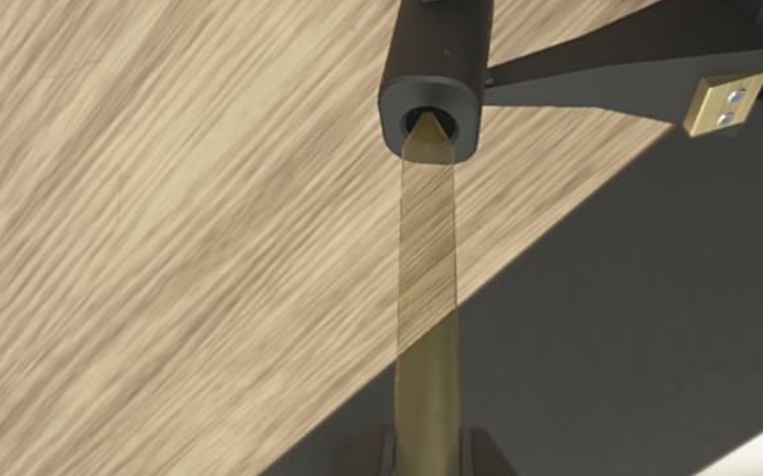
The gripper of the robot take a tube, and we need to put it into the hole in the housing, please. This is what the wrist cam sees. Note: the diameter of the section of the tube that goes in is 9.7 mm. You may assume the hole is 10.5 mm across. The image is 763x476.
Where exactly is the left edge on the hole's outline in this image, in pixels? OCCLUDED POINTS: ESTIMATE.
(404, 124)
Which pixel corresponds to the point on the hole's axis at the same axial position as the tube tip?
(428, 135)
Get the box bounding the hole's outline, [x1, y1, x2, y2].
[404, 109, 455, 147]
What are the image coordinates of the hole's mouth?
(429, 128)
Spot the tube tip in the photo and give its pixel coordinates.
(427, 116)
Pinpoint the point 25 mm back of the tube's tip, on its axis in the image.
(427, 223)
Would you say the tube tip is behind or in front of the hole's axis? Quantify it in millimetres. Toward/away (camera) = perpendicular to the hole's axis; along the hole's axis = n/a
5 mm in front
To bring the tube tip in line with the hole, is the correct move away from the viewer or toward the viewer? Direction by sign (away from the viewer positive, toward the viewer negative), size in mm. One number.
5
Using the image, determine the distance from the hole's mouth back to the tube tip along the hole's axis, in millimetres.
2
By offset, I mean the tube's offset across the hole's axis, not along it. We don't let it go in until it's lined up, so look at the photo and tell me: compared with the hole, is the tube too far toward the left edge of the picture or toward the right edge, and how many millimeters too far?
Toward the left edge, 1 mm
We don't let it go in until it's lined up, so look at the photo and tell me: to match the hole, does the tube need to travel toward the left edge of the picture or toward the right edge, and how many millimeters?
Toward the right edge, 1 mm
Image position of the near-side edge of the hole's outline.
(433, 110)
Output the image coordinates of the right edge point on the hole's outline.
(454, 133)
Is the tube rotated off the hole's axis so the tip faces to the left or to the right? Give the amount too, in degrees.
8° left
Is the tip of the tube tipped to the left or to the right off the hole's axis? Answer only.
Left
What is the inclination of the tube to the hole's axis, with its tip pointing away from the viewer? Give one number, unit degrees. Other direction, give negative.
-2
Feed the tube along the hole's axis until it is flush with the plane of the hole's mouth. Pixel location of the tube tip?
(428, 109)
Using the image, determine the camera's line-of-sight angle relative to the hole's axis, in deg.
45
